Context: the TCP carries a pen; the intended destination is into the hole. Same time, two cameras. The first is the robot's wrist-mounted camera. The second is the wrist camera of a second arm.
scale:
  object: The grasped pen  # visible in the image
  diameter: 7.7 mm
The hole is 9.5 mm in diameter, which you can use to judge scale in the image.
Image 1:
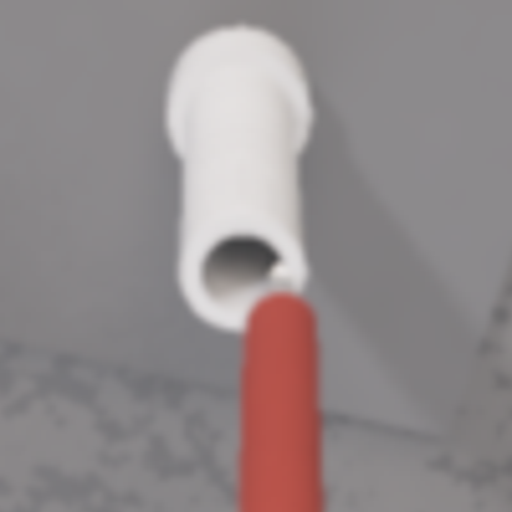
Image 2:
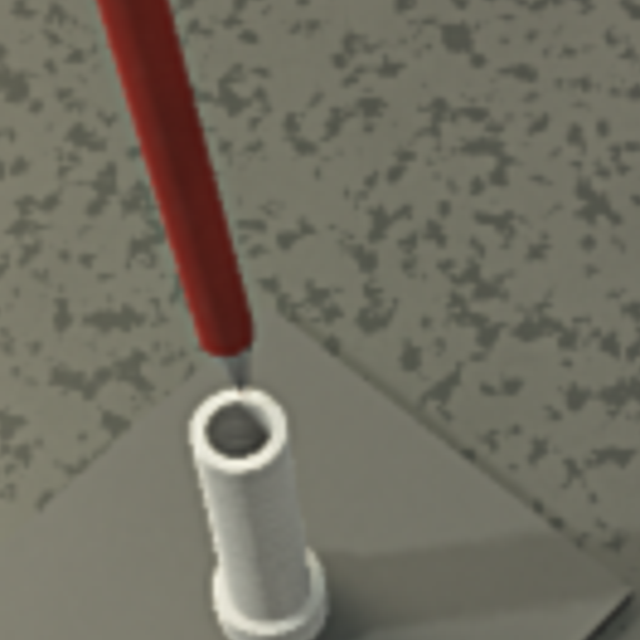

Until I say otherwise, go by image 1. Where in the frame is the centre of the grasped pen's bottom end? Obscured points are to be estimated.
(280, 268)
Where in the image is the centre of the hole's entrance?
(242, 273)
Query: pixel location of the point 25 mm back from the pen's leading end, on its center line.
(280, 370)
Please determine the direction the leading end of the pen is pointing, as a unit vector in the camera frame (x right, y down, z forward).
[0.01, -0.61, 0.80]
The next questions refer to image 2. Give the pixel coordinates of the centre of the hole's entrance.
(238, 429)
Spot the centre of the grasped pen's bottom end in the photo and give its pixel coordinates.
(245, 399)
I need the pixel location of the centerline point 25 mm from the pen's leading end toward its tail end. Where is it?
(213, 284)
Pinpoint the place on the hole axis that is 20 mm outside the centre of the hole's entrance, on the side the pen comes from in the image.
(221, 341)
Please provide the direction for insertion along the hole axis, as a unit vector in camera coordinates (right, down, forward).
[0.02, 0.39, 0.92]
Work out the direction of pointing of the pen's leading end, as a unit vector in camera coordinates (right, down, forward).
[0.08, 0.39, 0.92]
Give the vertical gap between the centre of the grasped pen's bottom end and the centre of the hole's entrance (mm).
1.1
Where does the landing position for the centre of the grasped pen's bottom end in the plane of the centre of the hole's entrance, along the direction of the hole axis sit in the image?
(246, 404)
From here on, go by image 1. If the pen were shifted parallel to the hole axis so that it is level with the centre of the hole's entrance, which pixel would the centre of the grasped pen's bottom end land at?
(280, 263)
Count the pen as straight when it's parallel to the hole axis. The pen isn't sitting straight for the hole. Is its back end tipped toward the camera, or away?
Toward
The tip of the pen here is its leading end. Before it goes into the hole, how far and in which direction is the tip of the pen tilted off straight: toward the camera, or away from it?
3.2° away from the camera
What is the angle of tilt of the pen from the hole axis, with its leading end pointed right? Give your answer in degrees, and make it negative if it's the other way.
1.2
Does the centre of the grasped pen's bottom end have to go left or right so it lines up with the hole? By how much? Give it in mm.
4.1 mm left
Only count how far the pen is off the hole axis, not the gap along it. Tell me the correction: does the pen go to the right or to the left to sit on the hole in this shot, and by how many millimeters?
To the left, 4.1 millimeters
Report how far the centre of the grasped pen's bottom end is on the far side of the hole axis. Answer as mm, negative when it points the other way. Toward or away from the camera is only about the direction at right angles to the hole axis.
-0.9
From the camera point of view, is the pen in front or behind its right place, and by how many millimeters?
In front, 0.9 mm
